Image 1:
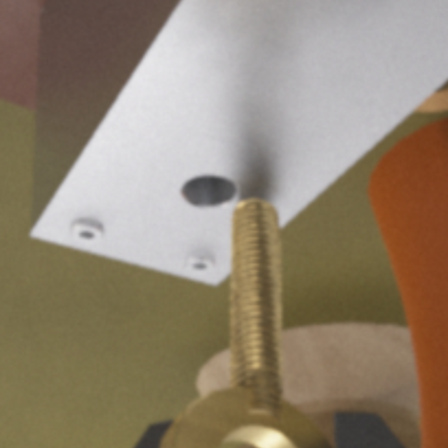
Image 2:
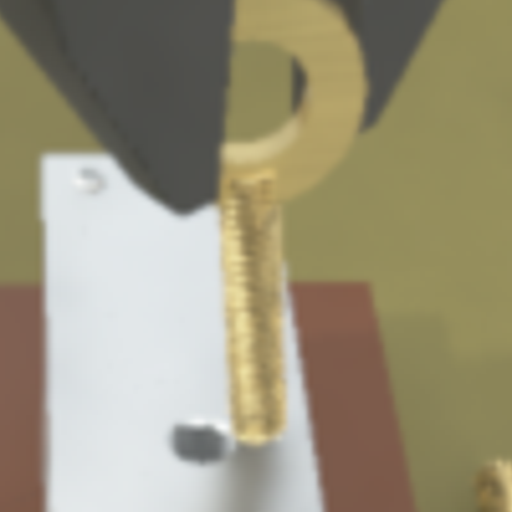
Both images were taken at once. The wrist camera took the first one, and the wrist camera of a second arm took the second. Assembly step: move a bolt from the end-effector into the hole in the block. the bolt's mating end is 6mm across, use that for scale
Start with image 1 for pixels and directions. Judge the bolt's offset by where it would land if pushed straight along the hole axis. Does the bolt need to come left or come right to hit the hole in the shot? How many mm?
Left, 5.4 mm

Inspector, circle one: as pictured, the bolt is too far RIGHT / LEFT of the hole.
Right

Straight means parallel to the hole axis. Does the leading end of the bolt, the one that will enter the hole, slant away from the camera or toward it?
away

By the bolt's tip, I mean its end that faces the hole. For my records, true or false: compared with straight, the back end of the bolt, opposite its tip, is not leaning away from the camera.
True

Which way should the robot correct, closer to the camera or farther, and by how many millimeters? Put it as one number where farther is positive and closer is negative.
-2.6 mm

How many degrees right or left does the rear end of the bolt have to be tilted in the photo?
2° right.

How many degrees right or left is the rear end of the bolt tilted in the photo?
2° left.
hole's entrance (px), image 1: [209, 192]
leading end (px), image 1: [255, 215]
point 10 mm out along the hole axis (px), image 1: [211, 267]
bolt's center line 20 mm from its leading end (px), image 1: [256, 352]
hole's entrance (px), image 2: [200, 441]
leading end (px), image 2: [258, 426]
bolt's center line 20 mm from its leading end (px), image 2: [251, 254]
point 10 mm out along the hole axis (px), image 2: [206, 366]
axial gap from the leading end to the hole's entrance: 1.5 mm
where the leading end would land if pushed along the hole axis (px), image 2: [257, 437]
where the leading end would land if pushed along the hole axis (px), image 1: [254, 204]

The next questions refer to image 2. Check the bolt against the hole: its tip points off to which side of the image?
Right

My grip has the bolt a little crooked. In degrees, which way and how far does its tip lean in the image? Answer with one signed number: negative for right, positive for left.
-8°

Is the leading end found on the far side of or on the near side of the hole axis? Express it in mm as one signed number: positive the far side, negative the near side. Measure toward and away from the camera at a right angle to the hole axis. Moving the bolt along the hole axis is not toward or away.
1.4

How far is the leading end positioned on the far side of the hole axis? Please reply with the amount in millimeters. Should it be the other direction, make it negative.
1.4
